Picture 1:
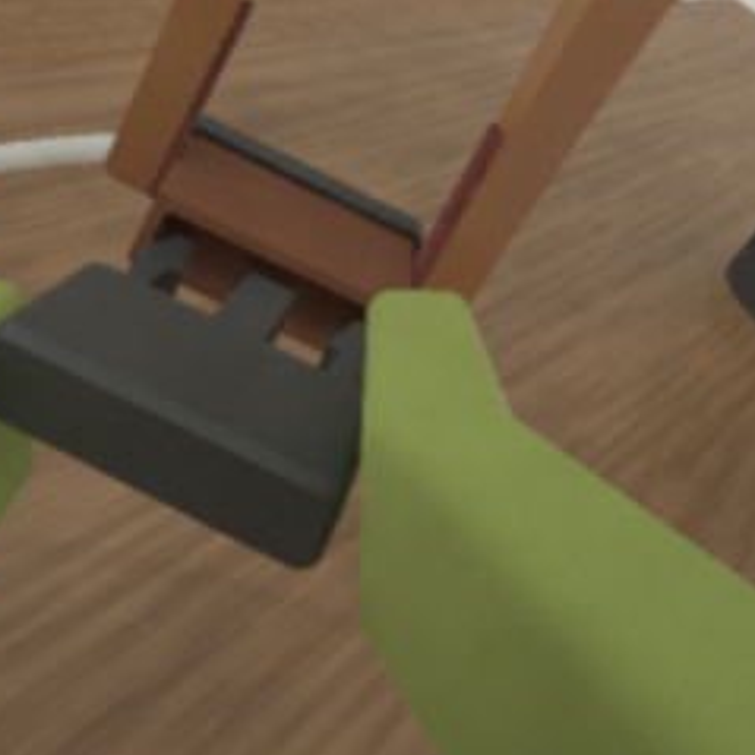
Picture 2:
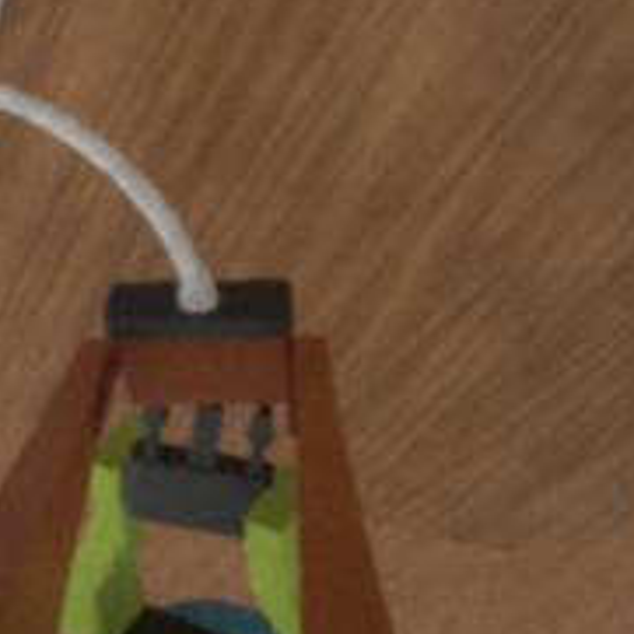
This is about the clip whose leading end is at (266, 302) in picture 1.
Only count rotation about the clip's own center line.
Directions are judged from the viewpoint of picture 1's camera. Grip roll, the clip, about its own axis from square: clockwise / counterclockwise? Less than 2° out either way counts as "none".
Clockwise

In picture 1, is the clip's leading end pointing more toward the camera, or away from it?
Away

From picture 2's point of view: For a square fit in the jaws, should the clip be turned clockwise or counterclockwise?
Clockwise
